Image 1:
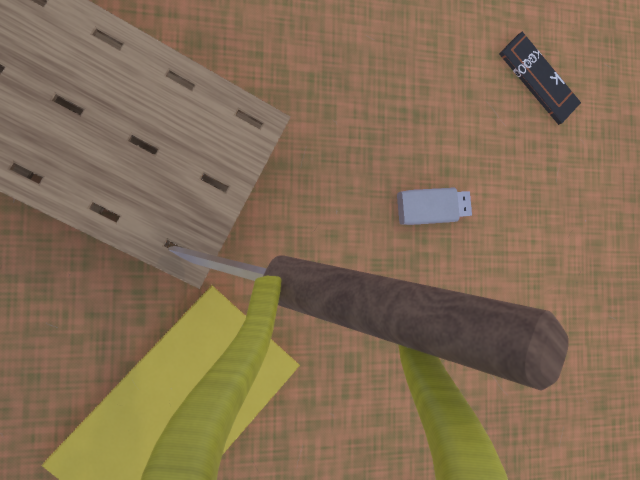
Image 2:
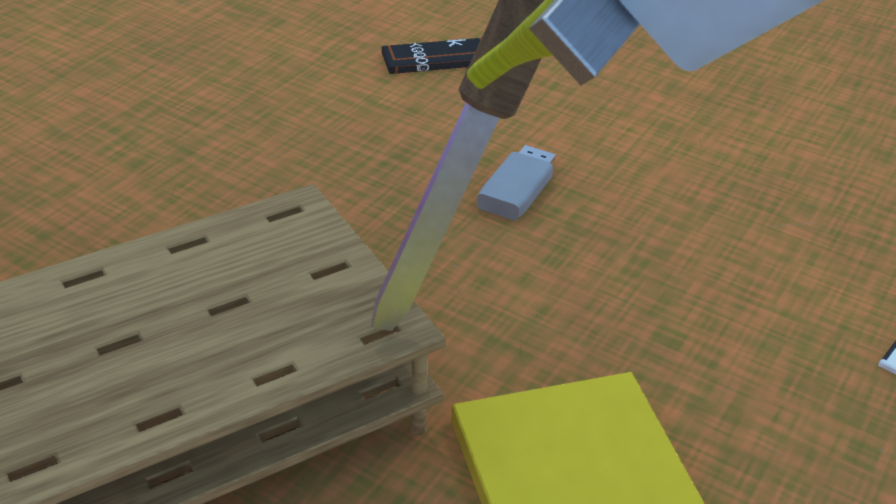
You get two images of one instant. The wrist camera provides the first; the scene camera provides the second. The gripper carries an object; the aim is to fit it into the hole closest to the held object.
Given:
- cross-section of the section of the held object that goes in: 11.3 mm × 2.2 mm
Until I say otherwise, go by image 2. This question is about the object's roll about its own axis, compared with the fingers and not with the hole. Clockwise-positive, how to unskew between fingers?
-30°
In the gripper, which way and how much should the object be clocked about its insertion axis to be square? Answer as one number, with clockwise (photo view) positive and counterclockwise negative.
-30°
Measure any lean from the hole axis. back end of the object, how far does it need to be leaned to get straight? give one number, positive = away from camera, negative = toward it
-21°
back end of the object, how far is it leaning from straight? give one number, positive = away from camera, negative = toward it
+21°
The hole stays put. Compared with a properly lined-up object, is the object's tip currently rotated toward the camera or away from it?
The tip is rotated 21° toward the camera.
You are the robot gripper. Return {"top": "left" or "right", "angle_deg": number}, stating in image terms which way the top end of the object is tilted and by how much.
{"top": "right", "angle_deg": 24}
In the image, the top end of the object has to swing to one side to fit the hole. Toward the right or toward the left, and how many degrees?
Toward the left, 24°
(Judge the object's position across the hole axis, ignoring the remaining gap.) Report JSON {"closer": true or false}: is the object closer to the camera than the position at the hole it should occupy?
{"closer": true}
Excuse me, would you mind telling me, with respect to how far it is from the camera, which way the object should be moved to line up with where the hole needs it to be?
Farther from the camera
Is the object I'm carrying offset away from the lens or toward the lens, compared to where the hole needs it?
It's offset toward the lens.
